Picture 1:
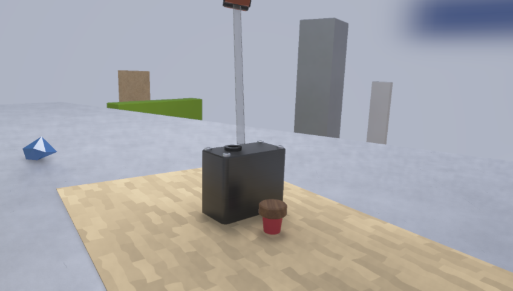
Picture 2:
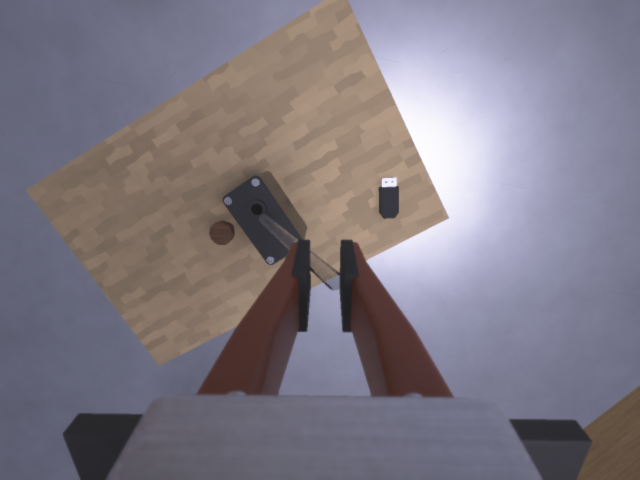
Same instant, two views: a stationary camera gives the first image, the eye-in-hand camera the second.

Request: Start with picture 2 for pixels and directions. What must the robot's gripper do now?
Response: Tilt the held straw's back end 20.6° left, pivoting on its tip. Shift the held straw 5.6 mm left and 7.7 mm toward the top of the picture. Then slide it straight in.
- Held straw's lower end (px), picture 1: [240, 143]
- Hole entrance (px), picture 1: [233, 146]
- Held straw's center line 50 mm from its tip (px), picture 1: [239, 92]
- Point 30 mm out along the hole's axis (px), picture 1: [233, 114]
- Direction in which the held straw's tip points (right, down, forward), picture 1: [0.04, 0.99, -0.16]
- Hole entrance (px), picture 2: [256, 209]
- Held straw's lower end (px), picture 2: [263, 218]
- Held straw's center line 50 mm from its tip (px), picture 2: [276, 230]
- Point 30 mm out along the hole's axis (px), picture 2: [249, 216]
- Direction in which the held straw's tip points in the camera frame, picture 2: [-0.34, -0.22, 0.92]
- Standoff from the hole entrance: 1.6 mm
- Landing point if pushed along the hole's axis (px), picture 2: [263, 218]
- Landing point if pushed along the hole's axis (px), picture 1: [240, 145]
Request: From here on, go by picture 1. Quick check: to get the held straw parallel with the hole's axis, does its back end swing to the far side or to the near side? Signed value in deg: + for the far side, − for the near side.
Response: -20.5
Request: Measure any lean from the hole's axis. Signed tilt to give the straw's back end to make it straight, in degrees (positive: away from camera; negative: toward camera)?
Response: -20.5°
